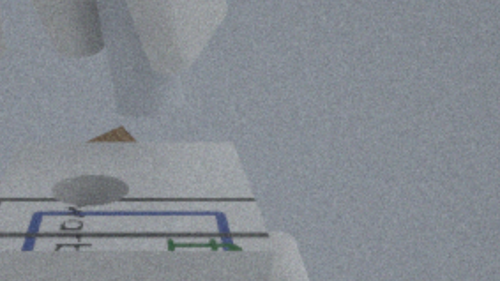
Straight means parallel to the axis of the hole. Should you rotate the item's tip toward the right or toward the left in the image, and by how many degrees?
Toward the left, 9°
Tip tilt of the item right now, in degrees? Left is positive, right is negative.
-9°
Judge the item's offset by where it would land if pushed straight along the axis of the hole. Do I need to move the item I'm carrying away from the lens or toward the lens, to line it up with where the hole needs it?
I need to move it toward the lens.
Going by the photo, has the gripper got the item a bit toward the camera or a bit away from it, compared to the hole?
A bit away from the camera, 19.5 mm.
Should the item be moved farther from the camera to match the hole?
No
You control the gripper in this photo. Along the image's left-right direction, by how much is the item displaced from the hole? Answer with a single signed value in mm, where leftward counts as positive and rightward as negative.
-10.4 mm
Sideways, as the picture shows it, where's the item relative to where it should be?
Too far right
